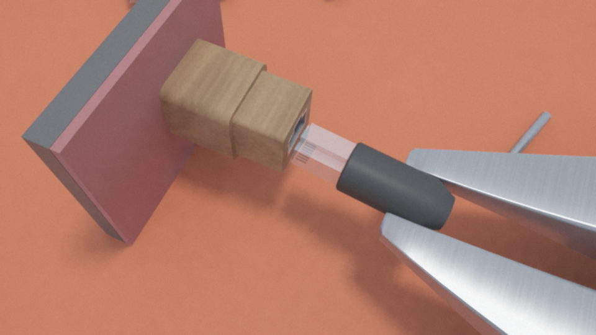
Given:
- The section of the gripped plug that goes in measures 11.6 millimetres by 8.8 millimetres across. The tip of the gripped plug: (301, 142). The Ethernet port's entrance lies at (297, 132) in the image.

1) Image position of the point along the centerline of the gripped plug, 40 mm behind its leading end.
(427, 204)

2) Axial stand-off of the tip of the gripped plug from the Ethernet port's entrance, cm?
0.30 cm

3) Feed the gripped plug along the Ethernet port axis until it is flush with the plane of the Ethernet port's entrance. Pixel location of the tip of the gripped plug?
(291, 138)

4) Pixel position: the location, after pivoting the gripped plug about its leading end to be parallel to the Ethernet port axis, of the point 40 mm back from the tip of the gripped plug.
(431, 195)

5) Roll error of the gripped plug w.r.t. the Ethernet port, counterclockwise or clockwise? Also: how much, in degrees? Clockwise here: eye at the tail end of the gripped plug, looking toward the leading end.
clockwise, 9°

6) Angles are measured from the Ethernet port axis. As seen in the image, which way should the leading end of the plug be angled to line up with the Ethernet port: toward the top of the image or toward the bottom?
bottom

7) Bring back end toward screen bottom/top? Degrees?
Toward screen top, 4°

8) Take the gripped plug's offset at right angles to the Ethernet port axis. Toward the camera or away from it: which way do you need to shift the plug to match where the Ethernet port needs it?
Away

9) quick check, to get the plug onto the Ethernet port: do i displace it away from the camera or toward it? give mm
away from the camera, 4.1 mm

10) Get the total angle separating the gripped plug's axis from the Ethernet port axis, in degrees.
4°
